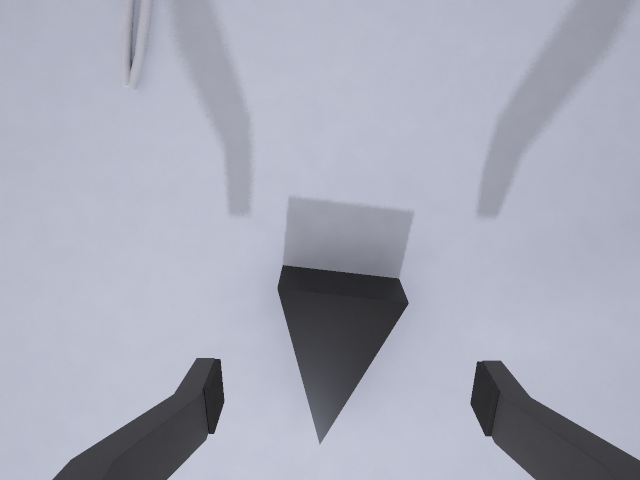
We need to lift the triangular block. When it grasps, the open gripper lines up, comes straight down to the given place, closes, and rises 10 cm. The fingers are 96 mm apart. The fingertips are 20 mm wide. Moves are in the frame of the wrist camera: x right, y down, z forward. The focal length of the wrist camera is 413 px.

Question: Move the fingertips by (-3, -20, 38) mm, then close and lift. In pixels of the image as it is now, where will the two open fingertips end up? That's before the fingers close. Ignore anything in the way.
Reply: (235, 311) and (436, 313)

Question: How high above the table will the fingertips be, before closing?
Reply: 3 mm

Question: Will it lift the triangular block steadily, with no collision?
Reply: Yes

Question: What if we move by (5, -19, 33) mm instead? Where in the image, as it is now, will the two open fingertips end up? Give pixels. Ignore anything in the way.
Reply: (251, 313) and (457, 315)

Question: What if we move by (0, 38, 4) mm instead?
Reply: (225, 473) and (469, 476)

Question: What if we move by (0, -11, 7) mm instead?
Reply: (227, 345) and (466, 347)

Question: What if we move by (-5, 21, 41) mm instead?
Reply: (233, 393) and (431, 395)

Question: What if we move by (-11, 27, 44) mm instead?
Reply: (221, 403) and (417, 405)

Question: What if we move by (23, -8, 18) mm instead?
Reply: (287, 348) and (512, 349)
